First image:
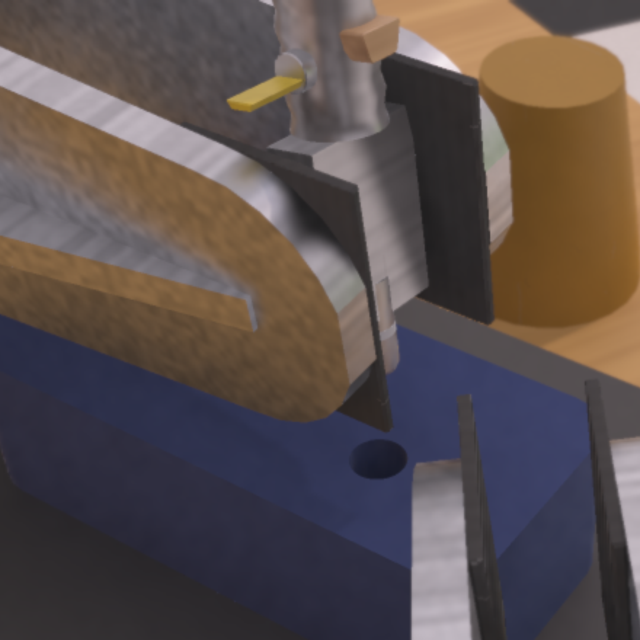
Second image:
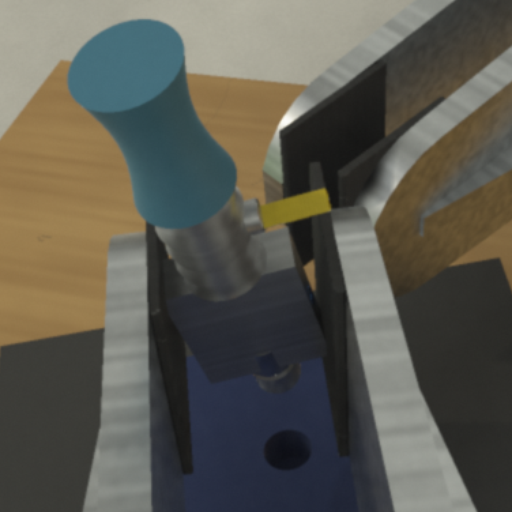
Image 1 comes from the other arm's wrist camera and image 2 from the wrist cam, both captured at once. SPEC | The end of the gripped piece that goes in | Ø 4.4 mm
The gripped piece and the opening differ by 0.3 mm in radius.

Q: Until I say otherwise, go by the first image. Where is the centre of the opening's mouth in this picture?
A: (378, 459)

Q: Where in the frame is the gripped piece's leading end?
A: (372, 367)

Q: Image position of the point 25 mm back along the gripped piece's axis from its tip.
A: (329, 49)

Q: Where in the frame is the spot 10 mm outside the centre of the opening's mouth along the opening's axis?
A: (371, 368)

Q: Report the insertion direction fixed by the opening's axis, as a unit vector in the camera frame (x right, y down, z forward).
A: [-0.01, 0.70, 0.72]

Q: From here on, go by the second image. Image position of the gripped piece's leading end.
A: (279, 375)

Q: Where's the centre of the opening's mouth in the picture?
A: (287, 449)

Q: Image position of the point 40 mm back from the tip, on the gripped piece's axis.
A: (142, 99)

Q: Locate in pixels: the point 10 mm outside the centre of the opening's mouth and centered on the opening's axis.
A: (274, 389)

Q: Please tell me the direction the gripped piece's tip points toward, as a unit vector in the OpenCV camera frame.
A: [0.28, 0.54, 0.80]

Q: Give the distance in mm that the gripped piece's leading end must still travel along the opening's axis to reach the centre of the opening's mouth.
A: 11.0 mm

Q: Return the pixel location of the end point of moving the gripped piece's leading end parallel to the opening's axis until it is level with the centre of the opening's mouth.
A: (294, 442)

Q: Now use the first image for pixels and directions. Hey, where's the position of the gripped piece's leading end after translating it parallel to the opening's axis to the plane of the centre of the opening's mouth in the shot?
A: (380, 468)

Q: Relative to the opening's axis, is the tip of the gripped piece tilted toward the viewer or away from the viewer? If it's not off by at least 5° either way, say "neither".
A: Toward

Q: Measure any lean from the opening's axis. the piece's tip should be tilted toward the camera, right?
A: no

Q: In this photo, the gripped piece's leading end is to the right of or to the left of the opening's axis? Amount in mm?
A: Right, 0.1 mm

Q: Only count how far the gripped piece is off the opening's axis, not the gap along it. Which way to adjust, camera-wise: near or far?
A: Far.

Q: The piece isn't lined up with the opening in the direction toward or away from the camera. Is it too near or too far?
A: Too near

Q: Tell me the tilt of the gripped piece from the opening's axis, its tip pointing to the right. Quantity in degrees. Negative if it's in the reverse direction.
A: 3

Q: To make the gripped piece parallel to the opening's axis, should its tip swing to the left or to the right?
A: Left

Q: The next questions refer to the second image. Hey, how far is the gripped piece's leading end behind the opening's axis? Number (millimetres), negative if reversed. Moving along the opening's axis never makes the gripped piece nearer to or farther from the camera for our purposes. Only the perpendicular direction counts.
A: 0.8

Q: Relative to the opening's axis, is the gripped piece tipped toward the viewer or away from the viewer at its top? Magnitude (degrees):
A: Toward, 9°

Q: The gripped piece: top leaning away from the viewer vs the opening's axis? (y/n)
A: No
